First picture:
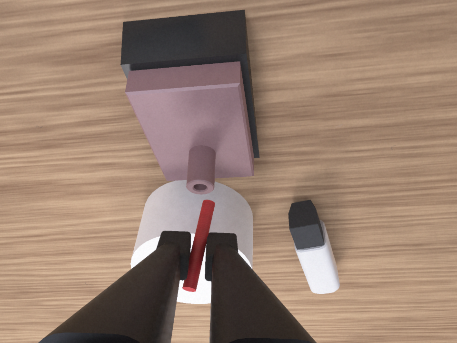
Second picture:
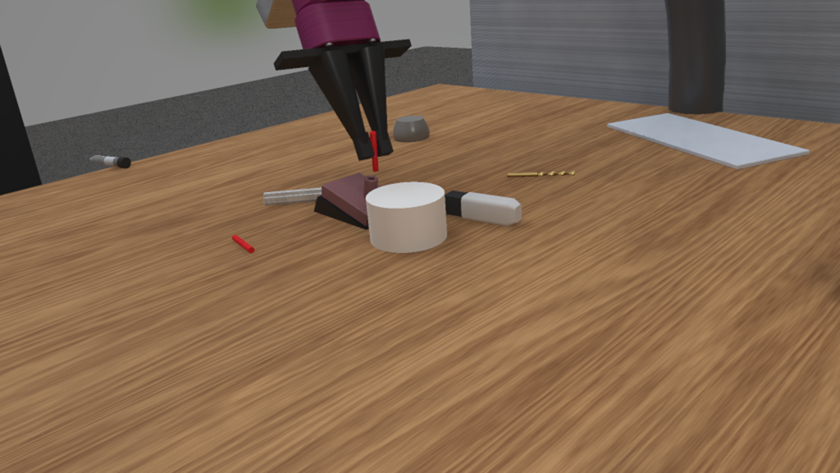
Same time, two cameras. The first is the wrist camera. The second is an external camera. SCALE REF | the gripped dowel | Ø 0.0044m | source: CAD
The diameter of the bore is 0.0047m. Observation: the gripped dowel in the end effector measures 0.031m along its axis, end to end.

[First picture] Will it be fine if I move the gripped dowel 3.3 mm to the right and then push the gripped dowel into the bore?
No. That move goes the wrong way. Swing the gripped dowel's tail end 9° to the right, pivoting on its tip. Shift the gripped dowel 3.3 mm to the left. Then push it straight in.
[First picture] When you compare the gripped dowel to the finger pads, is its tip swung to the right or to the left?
Right
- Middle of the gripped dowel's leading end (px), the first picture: (208, 202)
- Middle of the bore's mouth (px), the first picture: (200, 188)
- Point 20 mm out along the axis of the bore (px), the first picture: (197, 240)
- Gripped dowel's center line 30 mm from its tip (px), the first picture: (189, 286)
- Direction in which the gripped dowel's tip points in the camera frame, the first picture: [0.17, -0.83, 0.53]
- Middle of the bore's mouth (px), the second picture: (371, 178)
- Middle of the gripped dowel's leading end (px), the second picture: (375, 170)
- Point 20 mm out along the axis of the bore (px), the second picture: (372, 153)
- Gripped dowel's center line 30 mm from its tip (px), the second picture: (372, 133)
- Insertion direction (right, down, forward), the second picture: [-0.10, 0.84, 0.54]
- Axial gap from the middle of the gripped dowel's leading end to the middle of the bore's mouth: 5.8 mm
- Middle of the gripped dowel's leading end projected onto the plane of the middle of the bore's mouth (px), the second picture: (375, 177)
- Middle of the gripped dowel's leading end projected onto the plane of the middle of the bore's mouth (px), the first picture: (209, 188)
